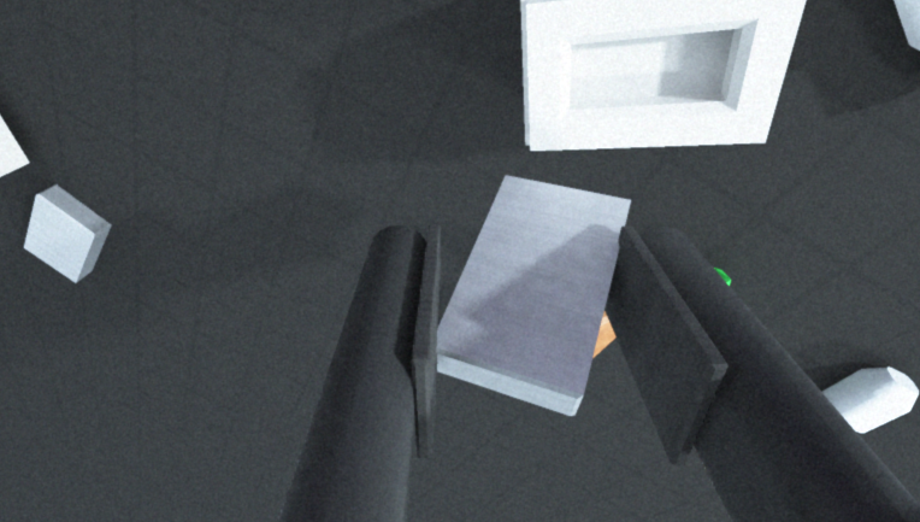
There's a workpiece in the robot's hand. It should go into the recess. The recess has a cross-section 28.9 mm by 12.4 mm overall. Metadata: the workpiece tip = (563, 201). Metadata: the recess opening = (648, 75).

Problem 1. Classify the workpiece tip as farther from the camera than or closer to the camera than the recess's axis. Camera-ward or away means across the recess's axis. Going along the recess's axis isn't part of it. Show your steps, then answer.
Tip at (563, 201), recess at (648, 75)
Gap along the axis ≈ 4.2 mm
Pushed straight in, it lands at (564, 192)
Its miss has a component of 105.5 px farther from the camera
Scale that way ≈ 4.65 px/mm
Offset = 105.5 / 4.65 = 22.7 mm
Answer: Farther
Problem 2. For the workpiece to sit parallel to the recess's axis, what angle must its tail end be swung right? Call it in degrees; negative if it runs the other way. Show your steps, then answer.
Tip at (563, 201)
30 mm back along its center line: (525, 312)
If it were straight, that would be at (554, 285)
The difference has a component of 34.2 px left
At about 5.59 px/mm, that's 34.2 / 5.59 = 6.1 mm
Its tail end leans asin(6.1 / 30) = 12° that way, so its tip points right
Answer: 12
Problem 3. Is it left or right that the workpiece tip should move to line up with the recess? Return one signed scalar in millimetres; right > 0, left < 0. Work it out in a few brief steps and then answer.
Tip at (563, 201), recess at (648, 75)
Gap along the axis ≈ 4.2 mm
Pushed straight in, it lands at (564, 192)
Its miss has a component of 86.1 px left
Scale that way ≈ 5.14 px/mm
Offset = 86.1 / 5.14 = 16.8 mm
Answer: 16.8
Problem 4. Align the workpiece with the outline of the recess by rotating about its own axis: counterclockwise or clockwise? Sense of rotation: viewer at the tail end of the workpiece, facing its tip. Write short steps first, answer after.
Across its tip, its midline runs from (509, 189) to (622, 213)
Matched to the recess, that would run from (509, 195) to (623, 207)
So it's rolled about 8° clockwise
Answer: Counterclockwise
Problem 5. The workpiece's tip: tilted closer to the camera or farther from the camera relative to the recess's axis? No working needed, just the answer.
Closer
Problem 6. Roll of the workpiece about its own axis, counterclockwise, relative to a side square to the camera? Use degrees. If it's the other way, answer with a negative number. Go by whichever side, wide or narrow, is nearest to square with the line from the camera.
6
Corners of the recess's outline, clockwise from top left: (569, 46), (745, 30), (728, 103), (568, 112)
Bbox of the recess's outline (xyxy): [568, 30, 745, 112]
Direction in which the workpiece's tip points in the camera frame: [0.37, -0.79, 0.48]
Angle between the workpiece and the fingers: 31°
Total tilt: 19°
